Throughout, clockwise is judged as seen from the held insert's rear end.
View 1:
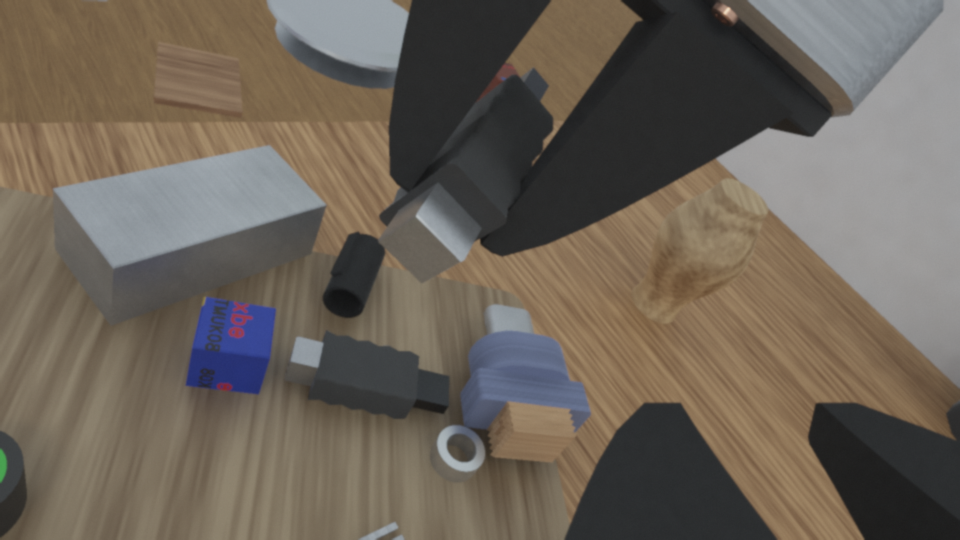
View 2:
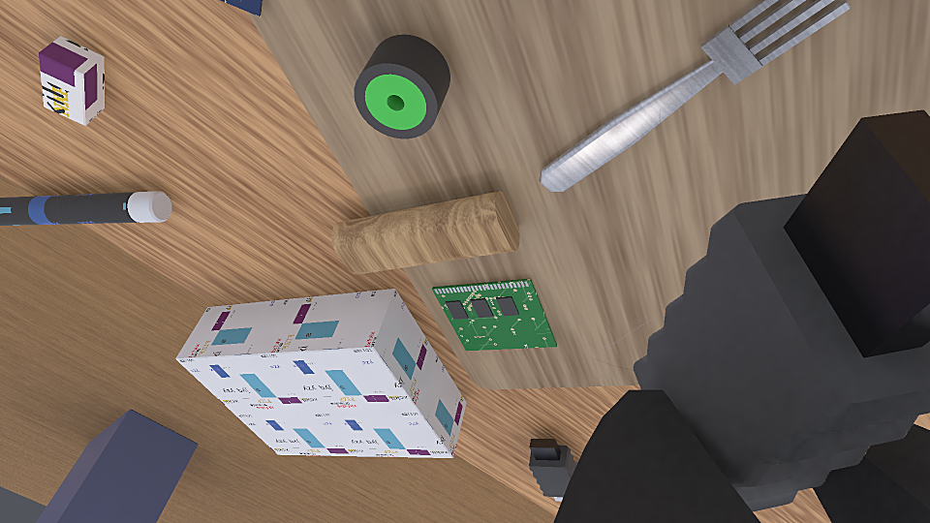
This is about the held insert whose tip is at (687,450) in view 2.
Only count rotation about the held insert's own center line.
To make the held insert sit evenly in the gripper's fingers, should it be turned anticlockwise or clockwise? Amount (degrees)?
clockwise, 12°
